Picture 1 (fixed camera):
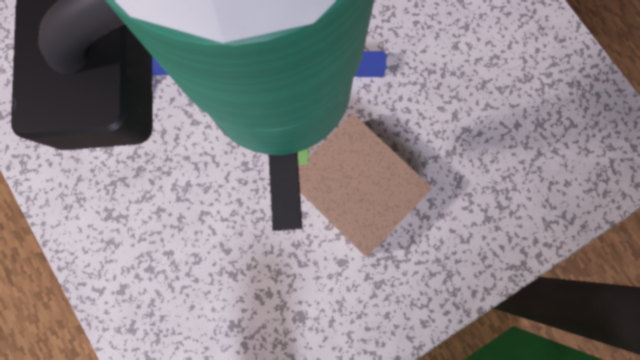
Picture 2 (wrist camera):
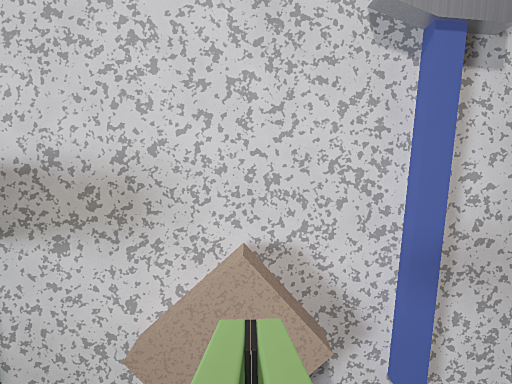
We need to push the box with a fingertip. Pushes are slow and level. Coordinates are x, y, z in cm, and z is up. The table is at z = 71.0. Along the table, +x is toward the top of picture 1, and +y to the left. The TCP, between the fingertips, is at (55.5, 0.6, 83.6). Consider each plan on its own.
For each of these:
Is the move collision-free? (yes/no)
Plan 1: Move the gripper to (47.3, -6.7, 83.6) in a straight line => yes
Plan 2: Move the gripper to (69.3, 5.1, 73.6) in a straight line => yes
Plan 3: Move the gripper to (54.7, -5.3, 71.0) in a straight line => no
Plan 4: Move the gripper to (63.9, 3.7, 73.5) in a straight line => yes
